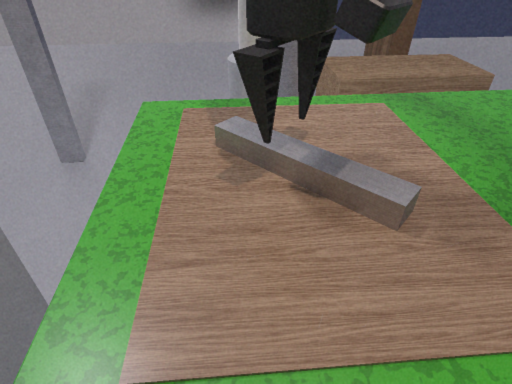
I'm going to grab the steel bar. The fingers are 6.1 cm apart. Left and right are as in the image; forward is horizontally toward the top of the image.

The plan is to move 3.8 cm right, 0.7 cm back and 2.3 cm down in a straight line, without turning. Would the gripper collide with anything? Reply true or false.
true
